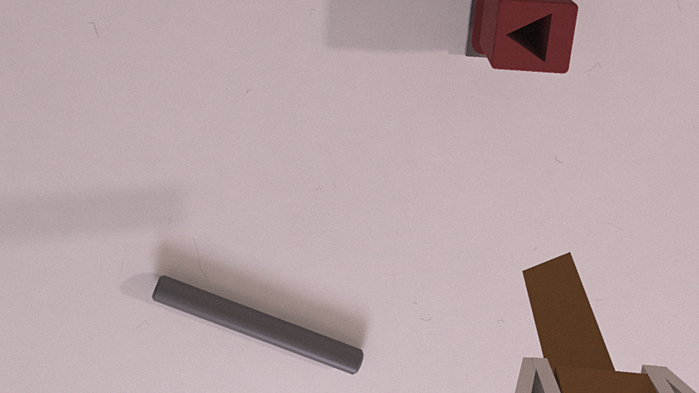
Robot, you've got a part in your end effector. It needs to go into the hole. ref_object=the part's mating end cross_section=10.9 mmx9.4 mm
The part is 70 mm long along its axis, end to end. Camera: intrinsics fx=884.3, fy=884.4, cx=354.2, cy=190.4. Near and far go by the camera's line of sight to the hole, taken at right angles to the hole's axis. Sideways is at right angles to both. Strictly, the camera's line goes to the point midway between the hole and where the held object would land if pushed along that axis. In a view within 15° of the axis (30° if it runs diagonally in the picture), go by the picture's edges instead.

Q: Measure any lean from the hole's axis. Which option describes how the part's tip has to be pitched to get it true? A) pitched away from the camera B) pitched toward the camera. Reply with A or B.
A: B
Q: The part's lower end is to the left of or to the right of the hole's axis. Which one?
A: Left
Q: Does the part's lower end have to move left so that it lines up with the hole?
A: No
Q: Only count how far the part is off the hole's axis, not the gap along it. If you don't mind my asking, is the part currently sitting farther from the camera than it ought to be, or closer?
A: farther
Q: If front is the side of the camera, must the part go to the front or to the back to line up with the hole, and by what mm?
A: To the front, 39 mm.
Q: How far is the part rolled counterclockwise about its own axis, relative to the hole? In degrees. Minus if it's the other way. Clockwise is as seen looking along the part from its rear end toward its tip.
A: 0.0
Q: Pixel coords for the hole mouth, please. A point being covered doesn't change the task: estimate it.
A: [534, 36]
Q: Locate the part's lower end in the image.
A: [551, 272]
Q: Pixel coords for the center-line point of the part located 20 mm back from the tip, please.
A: [565, 318]
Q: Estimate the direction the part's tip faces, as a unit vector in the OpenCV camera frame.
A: [0.07, -0.35, 0.93]
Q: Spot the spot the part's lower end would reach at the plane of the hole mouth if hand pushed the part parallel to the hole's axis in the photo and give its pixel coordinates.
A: [526, 212]
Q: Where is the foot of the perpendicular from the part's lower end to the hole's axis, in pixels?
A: [562, 72]
